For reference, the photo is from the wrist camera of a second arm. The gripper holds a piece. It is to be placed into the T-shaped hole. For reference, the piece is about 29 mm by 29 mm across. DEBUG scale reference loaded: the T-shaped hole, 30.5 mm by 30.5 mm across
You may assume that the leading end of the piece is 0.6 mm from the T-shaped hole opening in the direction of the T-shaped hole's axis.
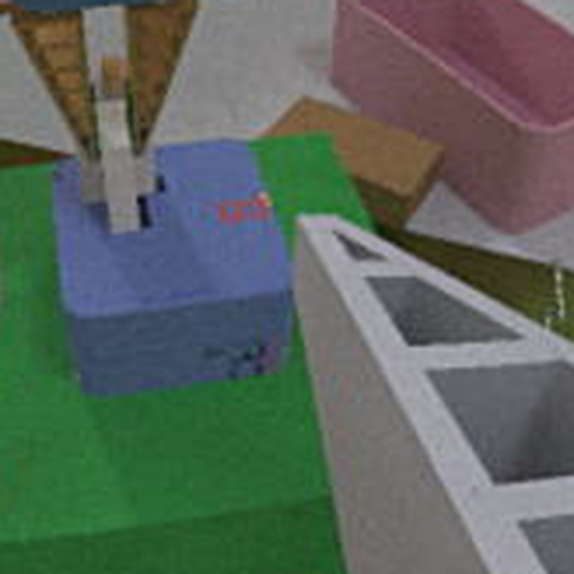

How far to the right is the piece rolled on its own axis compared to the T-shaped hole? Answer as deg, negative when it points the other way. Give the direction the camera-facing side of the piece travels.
0
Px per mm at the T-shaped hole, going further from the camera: 1.6

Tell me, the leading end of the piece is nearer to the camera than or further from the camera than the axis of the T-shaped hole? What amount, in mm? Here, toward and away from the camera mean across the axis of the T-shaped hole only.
Nearer, 2.5 mm
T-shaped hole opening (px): [130, 203]
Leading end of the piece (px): [121, 206]
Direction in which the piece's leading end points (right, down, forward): [0.06, 0.73, 0.69]

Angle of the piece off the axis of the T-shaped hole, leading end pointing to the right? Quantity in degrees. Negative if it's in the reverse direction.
+1
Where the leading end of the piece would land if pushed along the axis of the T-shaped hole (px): [122, 207]
